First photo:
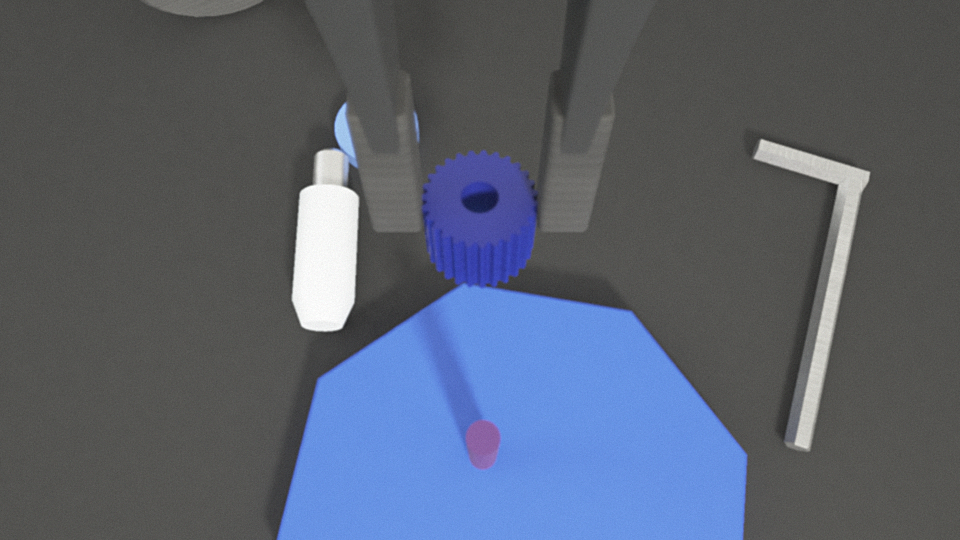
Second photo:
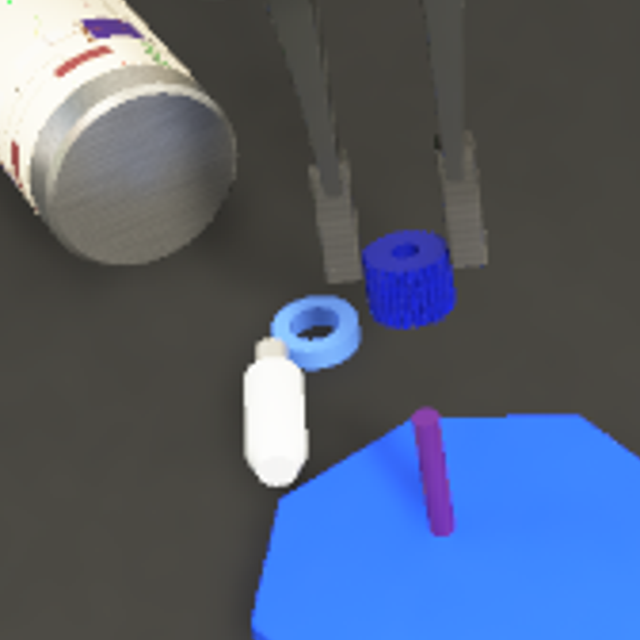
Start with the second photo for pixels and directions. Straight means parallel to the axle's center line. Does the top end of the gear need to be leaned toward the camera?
Yes
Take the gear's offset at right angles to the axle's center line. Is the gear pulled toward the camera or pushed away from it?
pushed
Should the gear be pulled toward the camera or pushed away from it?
pulled
